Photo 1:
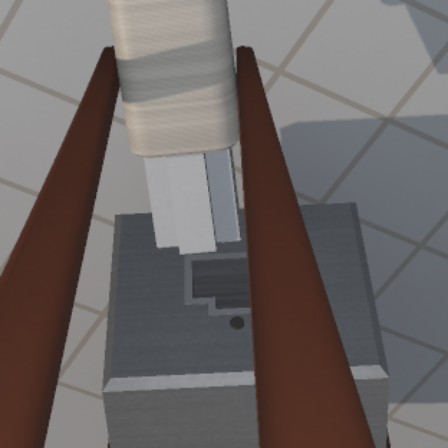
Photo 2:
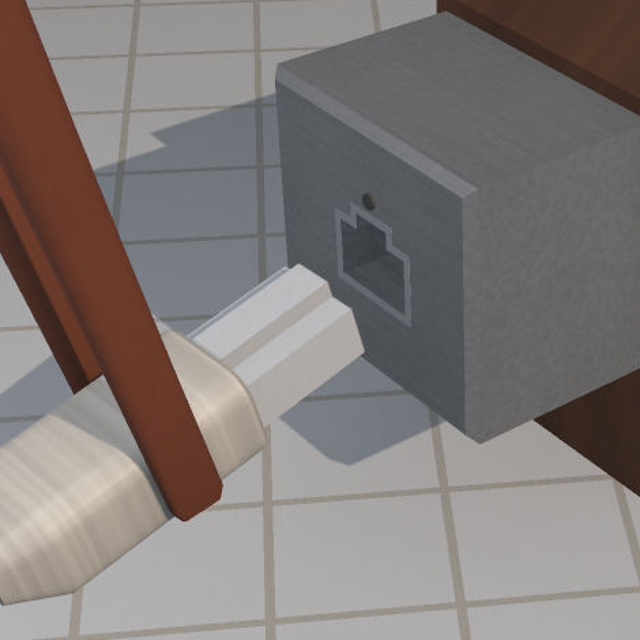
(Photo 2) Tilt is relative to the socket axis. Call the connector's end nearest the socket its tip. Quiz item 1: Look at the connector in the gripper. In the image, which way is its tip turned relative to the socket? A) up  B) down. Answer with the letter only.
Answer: A

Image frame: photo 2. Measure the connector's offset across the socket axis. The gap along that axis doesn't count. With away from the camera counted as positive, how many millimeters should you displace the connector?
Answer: 4 mm

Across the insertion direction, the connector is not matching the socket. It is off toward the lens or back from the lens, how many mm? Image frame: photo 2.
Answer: Toward the lens, 4 mm.

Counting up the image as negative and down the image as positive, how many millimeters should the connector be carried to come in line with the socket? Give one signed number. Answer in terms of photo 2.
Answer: -2 mm

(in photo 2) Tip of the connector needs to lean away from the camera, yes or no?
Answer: Yes
